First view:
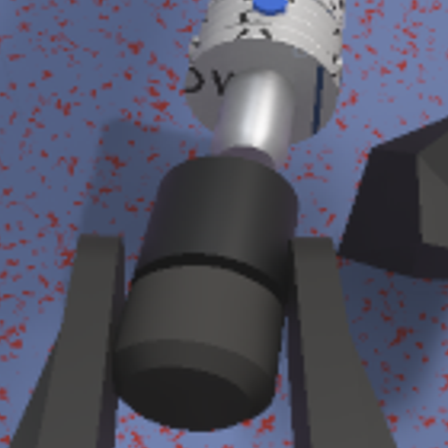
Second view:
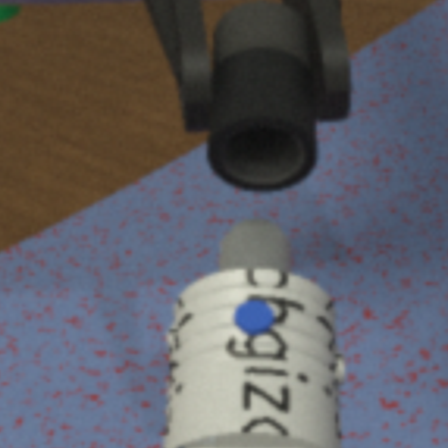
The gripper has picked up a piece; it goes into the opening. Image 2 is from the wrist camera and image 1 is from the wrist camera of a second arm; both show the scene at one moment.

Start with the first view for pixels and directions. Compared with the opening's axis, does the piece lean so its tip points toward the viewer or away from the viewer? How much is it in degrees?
0°

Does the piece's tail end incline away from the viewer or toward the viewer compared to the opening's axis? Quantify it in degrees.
0°

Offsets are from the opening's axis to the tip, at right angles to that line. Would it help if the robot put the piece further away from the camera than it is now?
No

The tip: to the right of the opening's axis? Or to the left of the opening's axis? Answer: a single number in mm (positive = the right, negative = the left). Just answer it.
1.2

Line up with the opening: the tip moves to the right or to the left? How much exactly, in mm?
left, 1.2 mm

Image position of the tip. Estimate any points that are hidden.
(245, 165)

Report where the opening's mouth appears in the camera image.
(227, 202)

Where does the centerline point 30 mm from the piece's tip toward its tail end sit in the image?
(273, 25)

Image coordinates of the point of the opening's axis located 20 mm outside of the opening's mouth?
(248, 94)

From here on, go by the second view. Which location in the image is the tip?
(256, 234)

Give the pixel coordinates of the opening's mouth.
(262, 155)

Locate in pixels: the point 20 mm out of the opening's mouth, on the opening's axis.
(263, 265)

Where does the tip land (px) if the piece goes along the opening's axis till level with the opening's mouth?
(256, 176)

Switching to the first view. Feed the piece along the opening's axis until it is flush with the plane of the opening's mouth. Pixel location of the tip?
(234, 228)

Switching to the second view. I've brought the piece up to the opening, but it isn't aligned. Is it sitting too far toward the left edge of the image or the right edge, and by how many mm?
The left edge, 0.8 mm

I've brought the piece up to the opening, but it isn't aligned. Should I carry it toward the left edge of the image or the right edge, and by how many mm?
The right edge, 0.8 mm
